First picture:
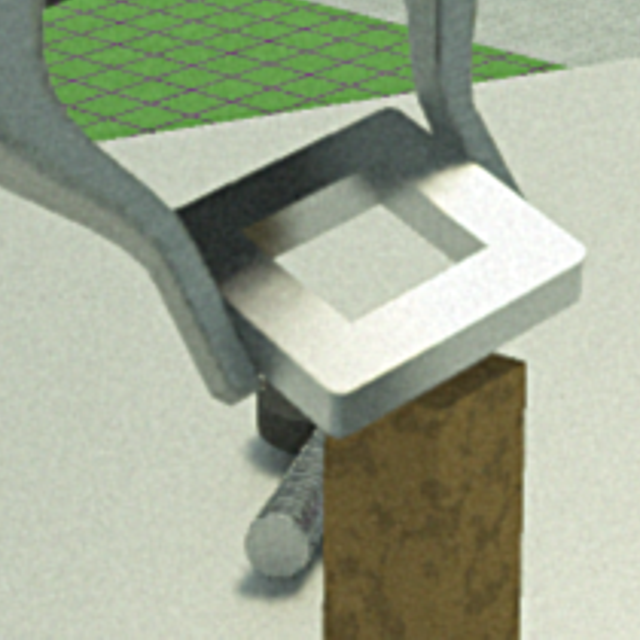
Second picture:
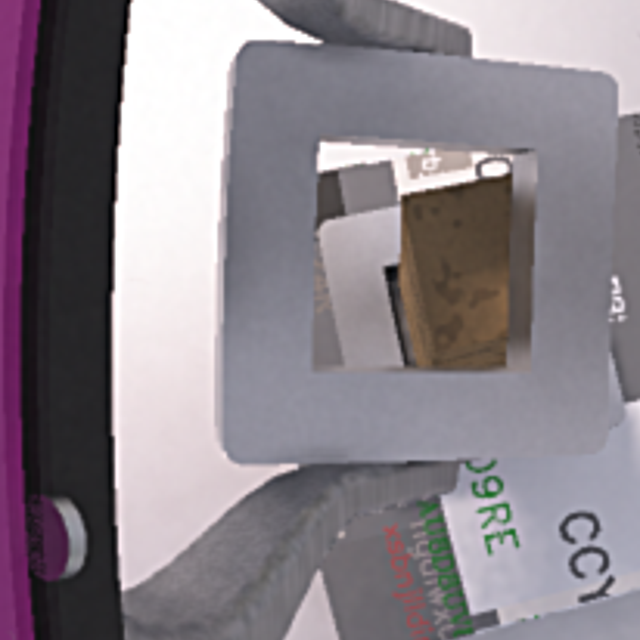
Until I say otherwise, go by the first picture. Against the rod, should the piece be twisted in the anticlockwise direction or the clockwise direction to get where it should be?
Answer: anticlockwise
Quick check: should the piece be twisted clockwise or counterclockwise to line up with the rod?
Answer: counterclockwise
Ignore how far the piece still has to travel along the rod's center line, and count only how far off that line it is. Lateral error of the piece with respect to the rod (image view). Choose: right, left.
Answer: Left
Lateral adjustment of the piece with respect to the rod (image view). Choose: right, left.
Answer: Right
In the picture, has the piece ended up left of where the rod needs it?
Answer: Yes
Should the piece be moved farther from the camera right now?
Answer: No
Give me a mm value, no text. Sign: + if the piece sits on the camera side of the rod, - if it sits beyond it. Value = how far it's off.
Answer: -6
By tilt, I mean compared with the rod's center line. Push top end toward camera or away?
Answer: away
